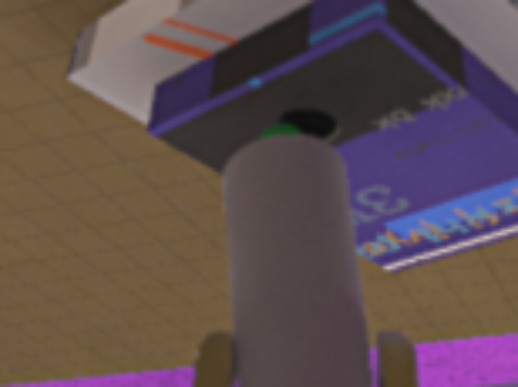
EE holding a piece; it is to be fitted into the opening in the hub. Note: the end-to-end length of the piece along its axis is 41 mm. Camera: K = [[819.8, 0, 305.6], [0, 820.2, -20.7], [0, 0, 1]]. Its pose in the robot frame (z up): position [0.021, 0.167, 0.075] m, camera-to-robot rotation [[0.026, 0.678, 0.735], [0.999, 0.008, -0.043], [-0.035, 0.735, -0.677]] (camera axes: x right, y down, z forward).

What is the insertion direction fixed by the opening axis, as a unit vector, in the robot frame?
[0.00, 0.00, -1.00]

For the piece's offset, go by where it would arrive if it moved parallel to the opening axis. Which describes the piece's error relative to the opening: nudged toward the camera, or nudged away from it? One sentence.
It's nudged toward the camera.

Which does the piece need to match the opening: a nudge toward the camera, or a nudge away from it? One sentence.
It needs a nudge away from the camera.

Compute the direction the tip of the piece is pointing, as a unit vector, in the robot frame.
[0.19, -0.14, -0.97]

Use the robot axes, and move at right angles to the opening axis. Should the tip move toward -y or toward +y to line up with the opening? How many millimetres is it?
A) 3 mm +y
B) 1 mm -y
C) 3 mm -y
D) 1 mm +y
A

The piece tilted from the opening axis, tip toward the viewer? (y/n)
No

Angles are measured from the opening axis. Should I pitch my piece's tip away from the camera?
No.
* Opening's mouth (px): (306, 127)
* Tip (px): (280, 137)
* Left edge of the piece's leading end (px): (260, 138)
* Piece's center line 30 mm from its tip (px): (304, 370)
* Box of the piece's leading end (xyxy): [260, 123, 300, 151]
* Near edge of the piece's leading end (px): (280, 123)
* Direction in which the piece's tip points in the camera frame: [-0.10, -0.58, 0.80]
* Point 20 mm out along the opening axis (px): (300, 277)
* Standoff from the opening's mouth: 4 mm
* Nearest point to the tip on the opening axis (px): (305, 153)
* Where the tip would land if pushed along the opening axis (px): (282, 111)
